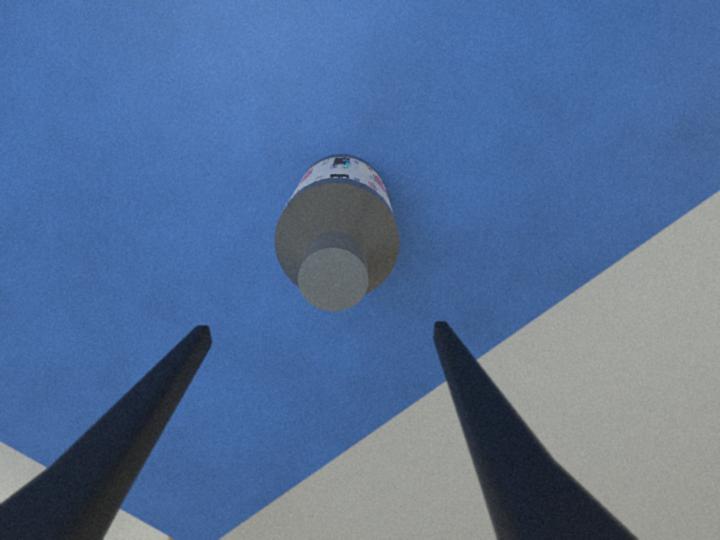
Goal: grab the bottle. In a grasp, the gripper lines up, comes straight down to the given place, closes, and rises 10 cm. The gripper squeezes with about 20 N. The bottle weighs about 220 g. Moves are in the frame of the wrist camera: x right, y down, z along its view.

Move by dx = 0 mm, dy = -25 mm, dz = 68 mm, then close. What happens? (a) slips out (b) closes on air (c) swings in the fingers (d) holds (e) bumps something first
d

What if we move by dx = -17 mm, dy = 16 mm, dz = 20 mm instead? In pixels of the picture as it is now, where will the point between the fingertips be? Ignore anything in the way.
(275, 371)

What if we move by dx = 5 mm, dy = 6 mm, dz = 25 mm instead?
(344, 338)

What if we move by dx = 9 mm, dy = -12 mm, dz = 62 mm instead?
(356, 283)

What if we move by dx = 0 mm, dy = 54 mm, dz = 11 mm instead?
(325, 504)

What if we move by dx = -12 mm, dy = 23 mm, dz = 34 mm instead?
(297, 382)

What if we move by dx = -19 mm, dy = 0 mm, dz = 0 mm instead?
(252, 332)

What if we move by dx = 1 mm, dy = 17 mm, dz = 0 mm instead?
(324, 394)
